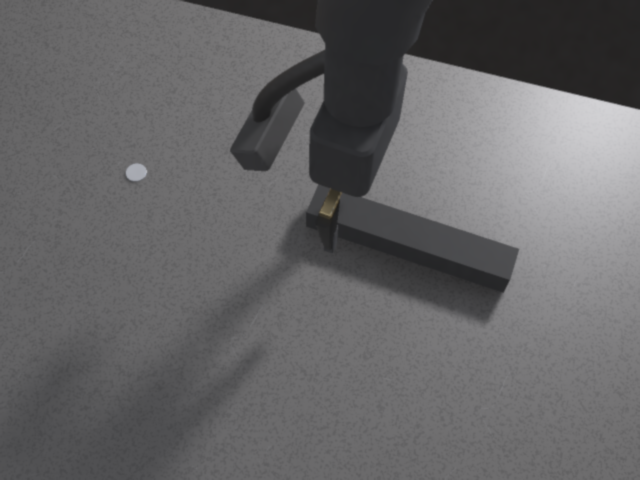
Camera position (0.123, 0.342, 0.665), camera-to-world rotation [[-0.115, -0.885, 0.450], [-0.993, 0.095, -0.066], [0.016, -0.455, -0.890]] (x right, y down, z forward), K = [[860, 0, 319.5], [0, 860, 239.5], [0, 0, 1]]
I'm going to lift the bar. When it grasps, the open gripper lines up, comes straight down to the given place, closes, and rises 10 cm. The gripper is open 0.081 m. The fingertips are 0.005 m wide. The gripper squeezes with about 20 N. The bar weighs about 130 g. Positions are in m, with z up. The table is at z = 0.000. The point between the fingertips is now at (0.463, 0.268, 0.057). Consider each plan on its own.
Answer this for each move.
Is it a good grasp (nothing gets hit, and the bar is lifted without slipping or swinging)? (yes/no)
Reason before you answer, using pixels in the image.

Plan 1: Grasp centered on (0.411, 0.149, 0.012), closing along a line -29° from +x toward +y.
Open fingertips: (482, 309) and (509, 228)
Their height above the table: 0.012 m
Way in: clear.
The fingers overlap it by 0.014 m from their tips.
Width at the pads: 0.030 m
Once gripped, the pads press on it head-on.
Weight: about 130 g
Center of mass: (410, 237), 0.077 m horizontally from the middle of where it's gripped
The pads can hold that.
Answer: yes

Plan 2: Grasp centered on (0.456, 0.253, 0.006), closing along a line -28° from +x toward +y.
Open fingertips: (349, 275) and (381, 198)
Their height above the table: 0.006 m
Way in: clear.
The fingers overlap it by 0.021 m from their tips.
Width at the pads: 0.031 m
Once gripped, the pads press on it about 5° from head-on.
Weight: about 130 g
Center of mass: (410, 237), 0.036 m horizontally from the middle of where it's gripped
The pads can hold that.
Answer: yes
